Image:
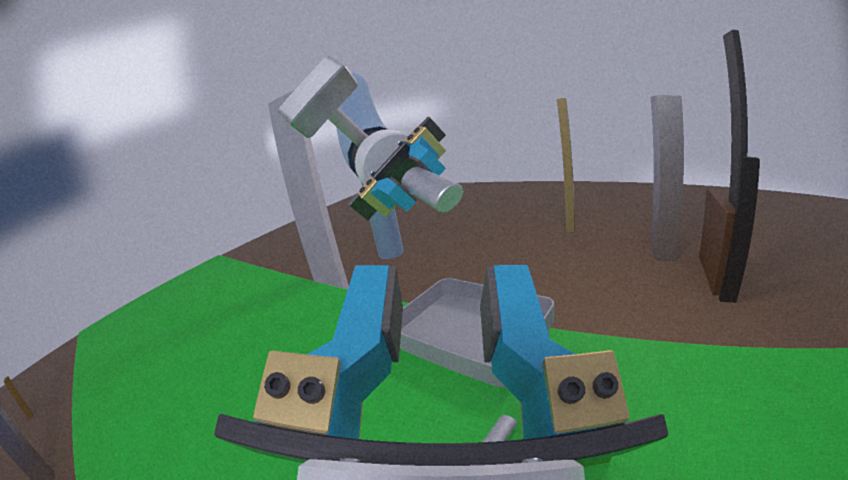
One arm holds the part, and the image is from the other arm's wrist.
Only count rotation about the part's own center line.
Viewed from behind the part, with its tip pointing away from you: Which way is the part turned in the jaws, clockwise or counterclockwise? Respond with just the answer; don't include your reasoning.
counterclockwise

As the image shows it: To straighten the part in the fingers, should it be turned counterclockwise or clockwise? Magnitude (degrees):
counterclockwise, 4 degrees

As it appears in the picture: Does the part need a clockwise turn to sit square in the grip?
no
